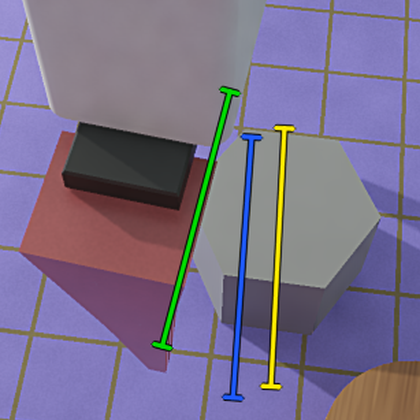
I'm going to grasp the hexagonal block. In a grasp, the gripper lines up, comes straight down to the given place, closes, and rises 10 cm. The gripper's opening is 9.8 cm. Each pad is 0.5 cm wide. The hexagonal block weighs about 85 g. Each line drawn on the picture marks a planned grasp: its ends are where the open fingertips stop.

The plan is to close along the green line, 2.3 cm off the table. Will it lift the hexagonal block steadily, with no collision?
No
